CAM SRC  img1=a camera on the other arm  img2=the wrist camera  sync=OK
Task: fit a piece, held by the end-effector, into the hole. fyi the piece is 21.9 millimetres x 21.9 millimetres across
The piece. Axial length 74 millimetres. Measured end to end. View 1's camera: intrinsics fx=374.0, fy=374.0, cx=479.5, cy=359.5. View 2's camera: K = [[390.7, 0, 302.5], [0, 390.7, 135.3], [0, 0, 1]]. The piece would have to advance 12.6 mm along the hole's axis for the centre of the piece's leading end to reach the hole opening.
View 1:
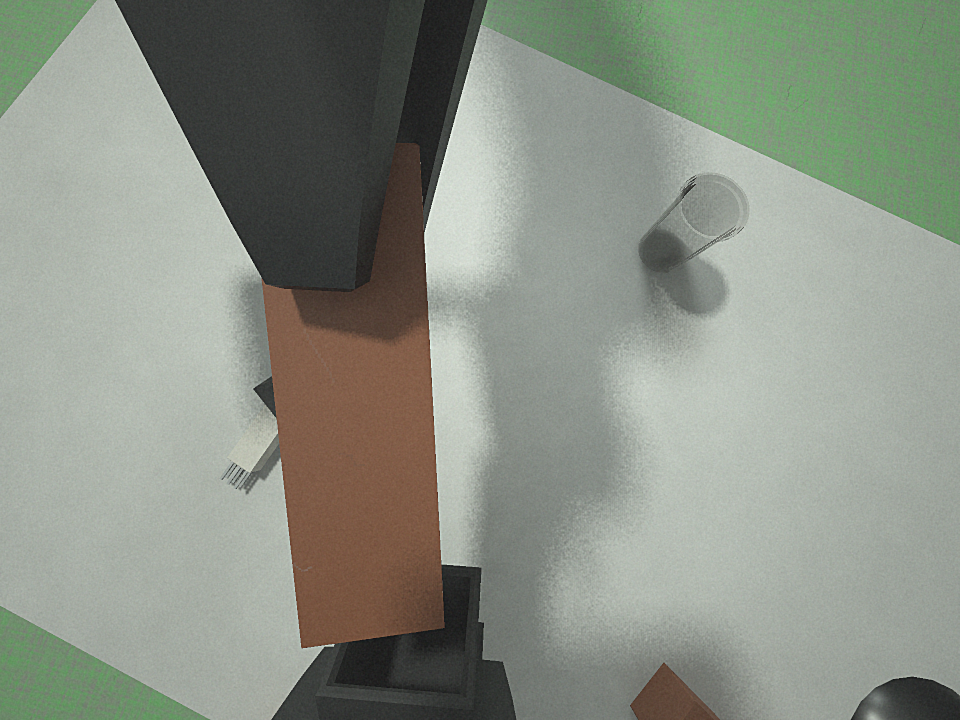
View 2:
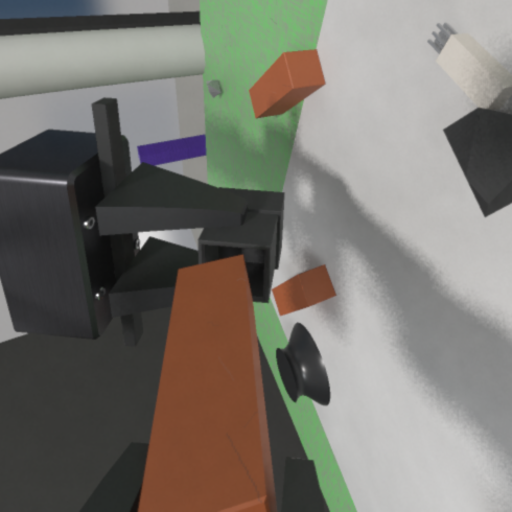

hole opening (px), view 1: (411, 620)
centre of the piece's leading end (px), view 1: (383, 590)
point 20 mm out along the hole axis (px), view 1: (408, 547)
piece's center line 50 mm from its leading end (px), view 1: (363, 320)
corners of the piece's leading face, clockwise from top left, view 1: (338, 560), (438, 548), (441, 628), (306, 647)
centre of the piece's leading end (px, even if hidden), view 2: (217, 287)
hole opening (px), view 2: (234, 273)
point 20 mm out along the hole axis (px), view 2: (221, 313)
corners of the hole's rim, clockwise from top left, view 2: (203, 246), (264, 251), (262, 298), (205, 293)
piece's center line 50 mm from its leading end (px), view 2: (215, 426)
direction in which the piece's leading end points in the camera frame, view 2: [-0.20, -0.28, 0.94]
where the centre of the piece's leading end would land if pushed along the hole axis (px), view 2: (225, 263)
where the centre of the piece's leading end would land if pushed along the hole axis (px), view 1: (386, 634)

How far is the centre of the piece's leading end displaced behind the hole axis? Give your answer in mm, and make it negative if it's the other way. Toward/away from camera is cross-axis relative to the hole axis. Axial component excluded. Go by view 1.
-1.7

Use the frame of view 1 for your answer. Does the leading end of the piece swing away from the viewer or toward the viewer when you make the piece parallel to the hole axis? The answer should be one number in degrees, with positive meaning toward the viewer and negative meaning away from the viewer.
-15

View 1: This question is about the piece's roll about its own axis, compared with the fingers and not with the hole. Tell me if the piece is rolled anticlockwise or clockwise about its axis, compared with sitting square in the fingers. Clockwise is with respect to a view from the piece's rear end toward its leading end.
anticlockwise

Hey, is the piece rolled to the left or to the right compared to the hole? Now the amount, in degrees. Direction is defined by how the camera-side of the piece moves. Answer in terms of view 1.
right, 11°

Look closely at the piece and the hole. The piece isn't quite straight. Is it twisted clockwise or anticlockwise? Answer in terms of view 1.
anticlockwise

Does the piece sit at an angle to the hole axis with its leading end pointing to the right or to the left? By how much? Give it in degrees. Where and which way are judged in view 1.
right, 1°

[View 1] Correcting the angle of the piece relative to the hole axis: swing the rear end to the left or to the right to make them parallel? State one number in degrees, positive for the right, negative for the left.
1

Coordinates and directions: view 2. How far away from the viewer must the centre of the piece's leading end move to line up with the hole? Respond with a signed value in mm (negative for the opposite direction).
3.3

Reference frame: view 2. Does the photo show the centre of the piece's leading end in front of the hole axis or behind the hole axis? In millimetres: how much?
in front, 3.3 mm
